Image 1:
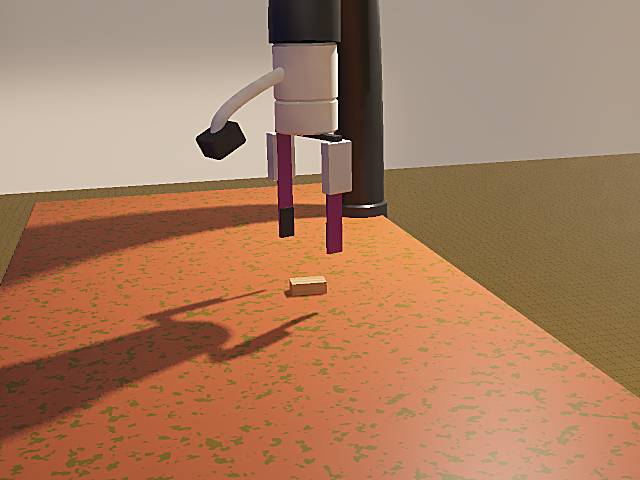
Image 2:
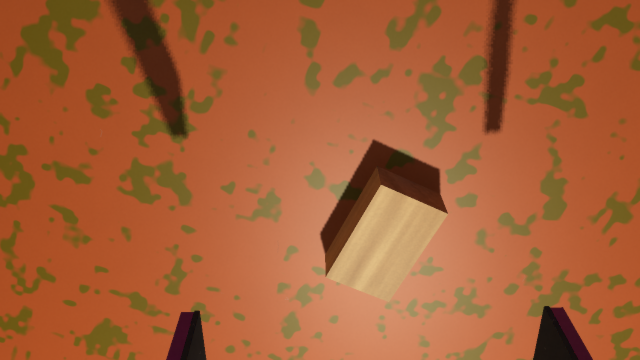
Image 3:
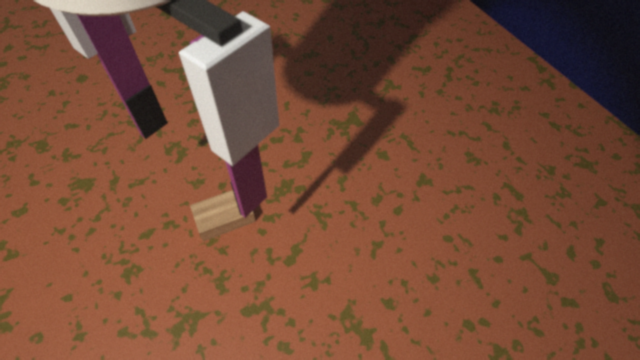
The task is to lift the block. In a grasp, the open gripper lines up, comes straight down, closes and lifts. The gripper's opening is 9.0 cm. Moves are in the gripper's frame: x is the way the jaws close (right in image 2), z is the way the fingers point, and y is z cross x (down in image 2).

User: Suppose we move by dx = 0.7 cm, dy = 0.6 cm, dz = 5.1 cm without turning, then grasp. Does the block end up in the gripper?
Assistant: Yes.
